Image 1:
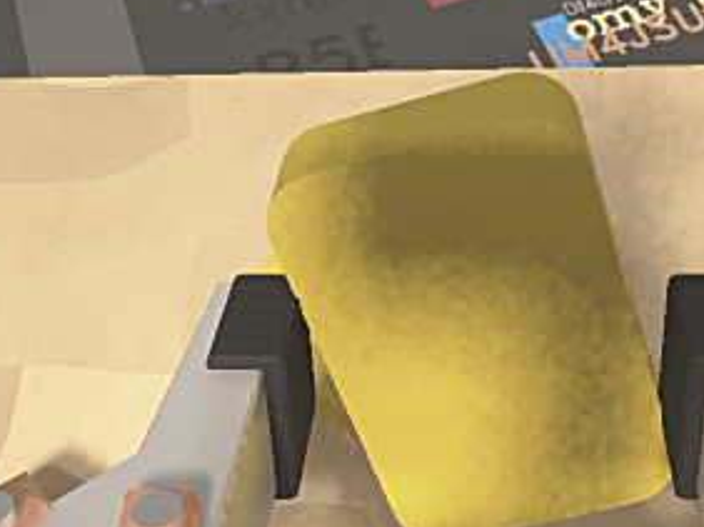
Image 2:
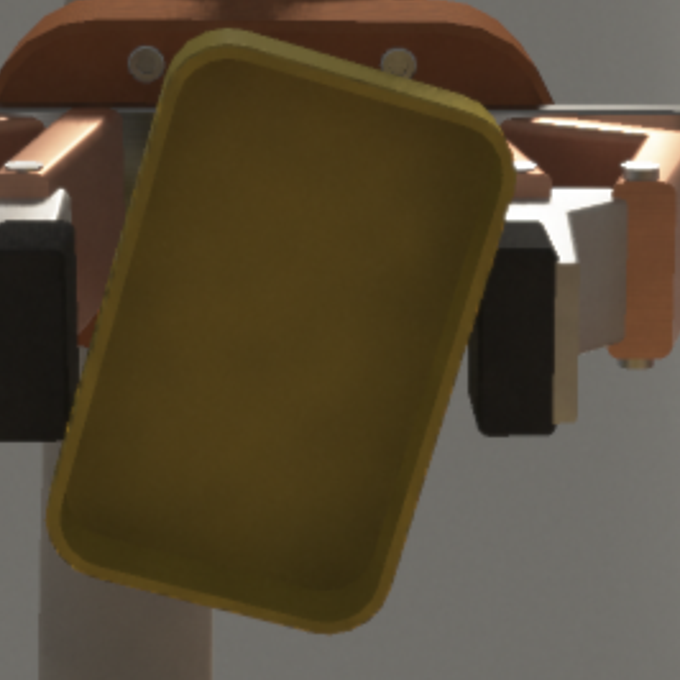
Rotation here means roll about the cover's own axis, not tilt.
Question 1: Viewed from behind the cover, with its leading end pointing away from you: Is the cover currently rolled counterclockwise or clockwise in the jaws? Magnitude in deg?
Counterclockwise, 16°
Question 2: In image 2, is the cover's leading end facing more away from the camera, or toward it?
Toward
